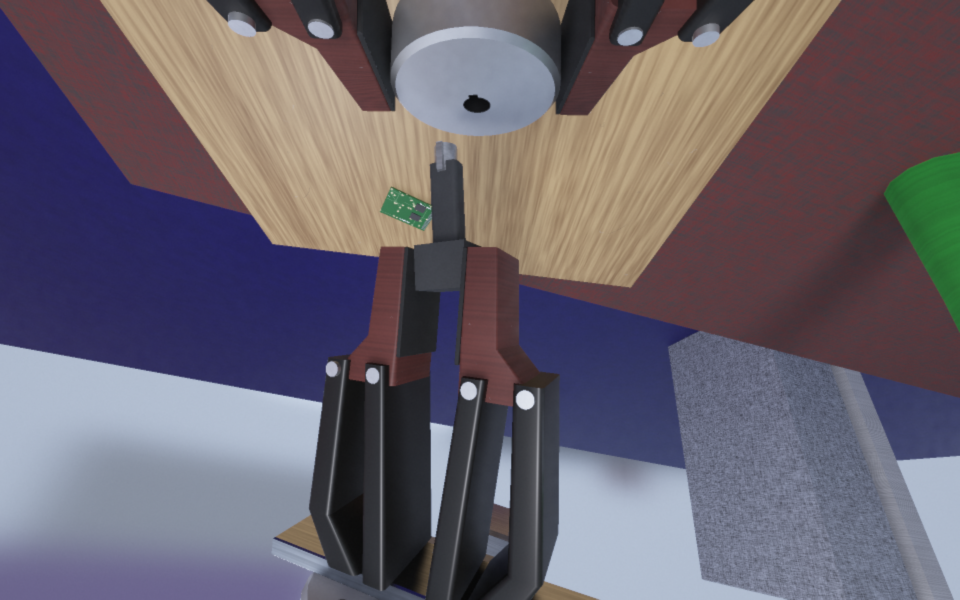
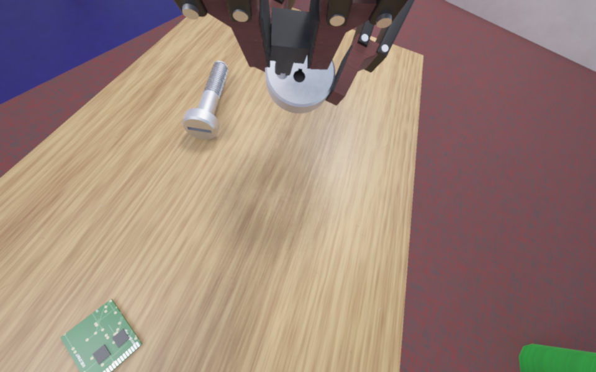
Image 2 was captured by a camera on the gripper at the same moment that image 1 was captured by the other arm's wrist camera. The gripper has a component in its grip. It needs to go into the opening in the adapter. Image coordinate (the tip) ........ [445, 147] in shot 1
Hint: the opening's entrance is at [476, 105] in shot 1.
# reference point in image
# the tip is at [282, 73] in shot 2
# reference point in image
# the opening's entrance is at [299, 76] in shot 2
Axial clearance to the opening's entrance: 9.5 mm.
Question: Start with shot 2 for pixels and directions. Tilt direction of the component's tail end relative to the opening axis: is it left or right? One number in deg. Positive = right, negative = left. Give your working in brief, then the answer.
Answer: Tip at [282, 73]
30 mm back along its center line: [287, 47]
If it were straight, that would be at [283, 44]
The difference has a component of 3.7 px right
At about 2.06 px/mm, that's 3.7 / 2.06 = 1.8 mm
Its tail end leans asin(1.8 / 30) = 3° that way, so its tip points left
Answer: 3
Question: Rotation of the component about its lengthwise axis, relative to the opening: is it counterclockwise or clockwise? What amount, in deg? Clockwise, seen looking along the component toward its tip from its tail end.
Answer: 8° counterclockwise
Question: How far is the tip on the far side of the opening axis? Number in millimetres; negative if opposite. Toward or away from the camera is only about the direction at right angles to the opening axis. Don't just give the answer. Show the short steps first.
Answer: Shot 2: tip at [282, 73], opening at [299, 76]
Shot 1: tip at [445, 147], opening at [476, 105]
Let g be the gap along the axis, d the offset away from shot 2's camera, and s the offset to the right in shot 2
s ≈ -11.1 mm
In shot 2 it looks -1.1 mm out along the axis: 0.43 g + 0.9 d + 0.07 s = -1.1
In shot 1 it looks 12.0 mm out along the axis: 0.86 g - 0.49 d - 0.13 s = 12.0
Solving: g = 9.5 mm, d = -4.9 mm
Answer: -4.9
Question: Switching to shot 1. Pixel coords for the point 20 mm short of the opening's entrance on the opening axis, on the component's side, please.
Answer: [475, 171]
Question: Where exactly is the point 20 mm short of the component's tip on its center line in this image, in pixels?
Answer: [448, 210]
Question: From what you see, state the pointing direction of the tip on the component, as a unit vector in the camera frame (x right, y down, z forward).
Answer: [-0.04, -1.00, 0.03]
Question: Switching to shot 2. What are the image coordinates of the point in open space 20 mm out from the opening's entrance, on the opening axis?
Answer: [302, 60]
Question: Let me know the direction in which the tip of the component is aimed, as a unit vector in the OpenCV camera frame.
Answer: [-0.15, -0.06, 0.99]
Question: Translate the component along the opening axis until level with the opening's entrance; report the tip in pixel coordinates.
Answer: [281, 80]
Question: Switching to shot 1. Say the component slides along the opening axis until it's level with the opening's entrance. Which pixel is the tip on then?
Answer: [446, 118]
